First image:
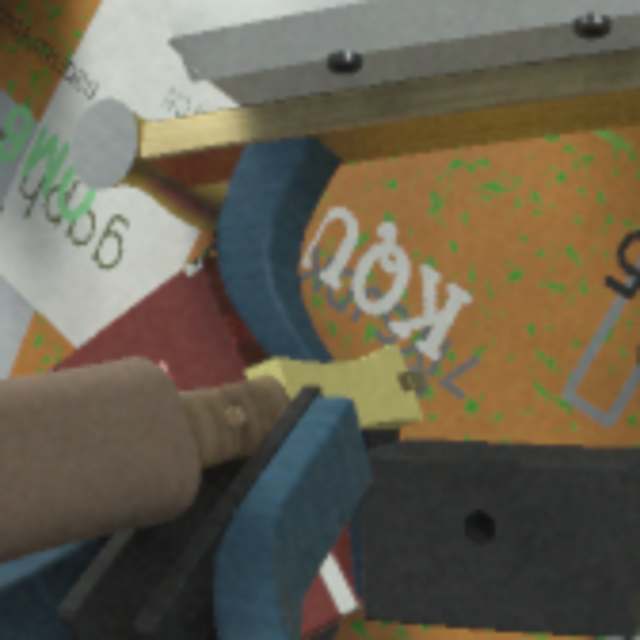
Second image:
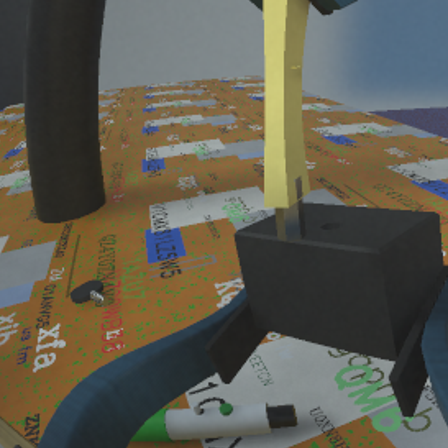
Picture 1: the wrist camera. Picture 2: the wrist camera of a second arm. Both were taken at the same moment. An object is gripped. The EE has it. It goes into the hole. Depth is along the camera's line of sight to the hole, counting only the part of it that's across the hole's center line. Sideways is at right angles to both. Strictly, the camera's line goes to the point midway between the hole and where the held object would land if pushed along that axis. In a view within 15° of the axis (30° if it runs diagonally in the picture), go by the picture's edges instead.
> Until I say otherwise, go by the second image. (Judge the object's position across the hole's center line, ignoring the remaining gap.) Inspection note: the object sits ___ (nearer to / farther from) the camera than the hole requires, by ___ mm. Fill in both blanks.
Nearer to, 17.2 mm

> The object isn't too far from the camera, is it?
No, it isn't.

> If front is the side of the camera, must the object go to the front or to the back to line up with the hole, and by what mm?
To the back, 17.2 mm.

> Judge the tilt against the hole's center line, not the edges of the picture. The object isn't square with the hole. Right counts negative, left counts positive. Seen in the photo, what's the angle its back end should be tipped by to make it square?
3°

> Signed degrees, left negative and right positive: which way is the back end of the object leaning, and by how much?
+3°

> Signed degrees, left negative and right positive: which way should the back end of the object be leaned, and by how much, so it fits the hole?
-3°

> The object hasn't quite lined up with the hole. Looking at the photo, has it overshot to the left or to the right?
It has overshot to the left.

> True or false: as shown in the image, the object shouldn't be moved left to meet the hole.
True
